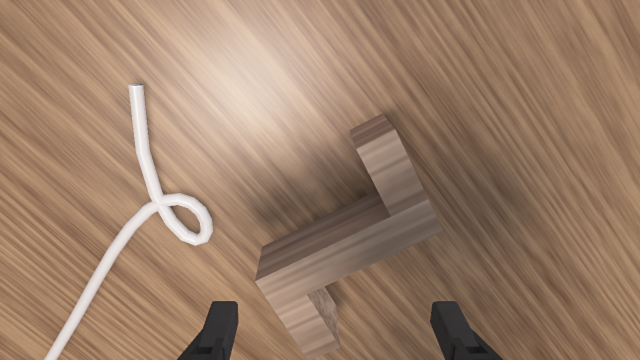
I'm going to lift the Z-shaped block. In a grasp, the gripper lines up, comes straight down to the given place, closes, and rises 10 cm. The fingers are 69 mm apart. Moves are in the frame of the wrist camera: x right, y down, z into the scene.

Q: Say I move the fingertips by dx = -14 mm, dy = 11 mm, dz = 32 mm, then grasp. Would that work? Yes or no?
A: No

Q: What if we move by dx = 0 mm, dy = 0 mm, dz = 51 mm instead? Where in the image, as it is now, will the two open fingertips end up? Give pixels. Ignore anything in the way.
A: (259, 278) and (402, 279)

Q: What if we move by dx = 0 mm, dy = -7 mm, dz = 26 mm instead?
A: (250, 275) and (414, 275)
